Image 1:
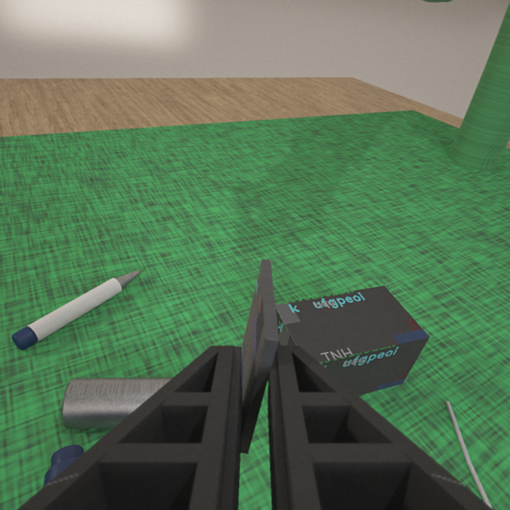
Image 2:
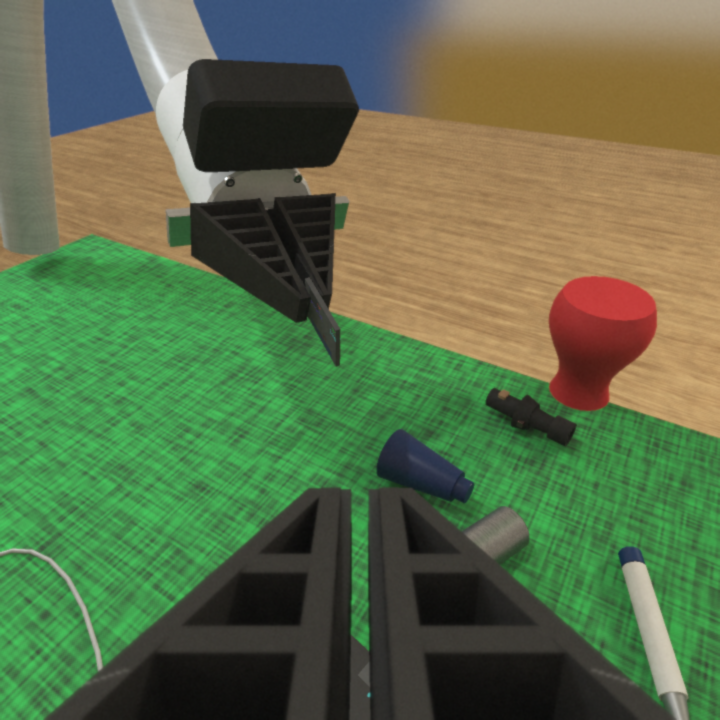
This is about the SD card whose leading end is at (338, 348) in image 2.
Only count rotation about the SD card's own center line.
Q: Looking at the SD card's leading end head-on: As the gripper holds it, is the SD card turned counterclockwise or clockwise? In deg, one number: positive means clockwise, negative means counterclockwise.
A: -11.6
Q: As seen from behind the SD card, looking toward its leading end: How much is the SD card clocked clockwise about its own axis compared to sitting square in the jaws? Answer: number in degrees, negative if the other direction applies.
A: 11.6
